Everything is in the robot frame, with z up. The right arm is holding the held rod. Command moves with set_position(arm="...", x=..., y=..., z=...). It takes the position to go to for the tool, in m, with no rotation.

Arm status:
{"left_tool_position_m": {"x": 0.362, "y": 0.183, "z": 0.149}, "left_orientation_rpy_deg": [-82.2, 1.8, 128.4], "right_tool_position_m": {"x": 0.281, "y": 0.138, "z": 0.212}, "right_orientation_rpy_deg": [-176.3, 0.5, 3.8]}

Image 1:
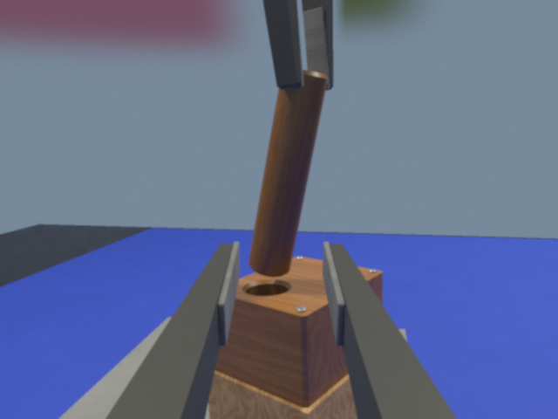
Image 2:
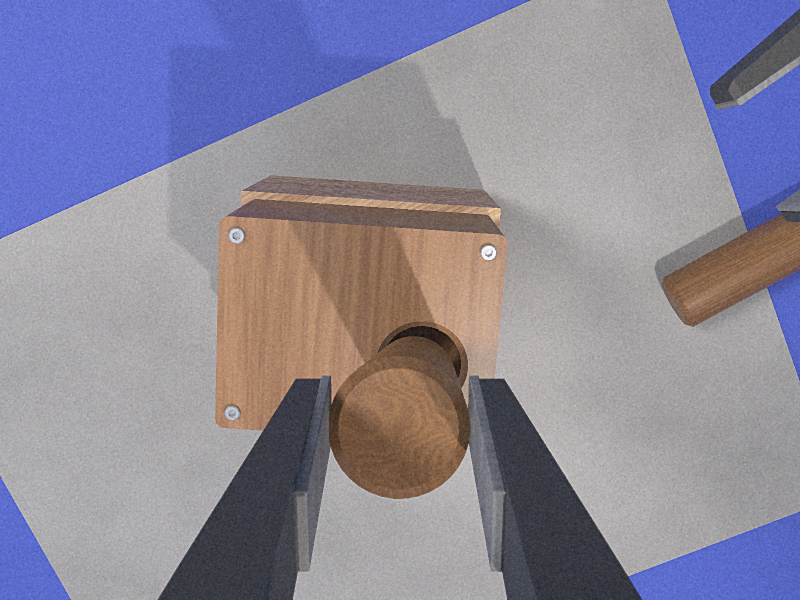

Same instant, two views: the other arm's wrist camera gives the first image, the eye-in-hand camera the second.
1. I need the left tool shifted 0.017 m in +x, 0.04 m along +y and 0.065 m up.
set_position(arm="left", x=0.379, y=0.223, z=0.214)
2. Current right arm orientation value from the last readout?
[-176.3, 0.5, 3.8]
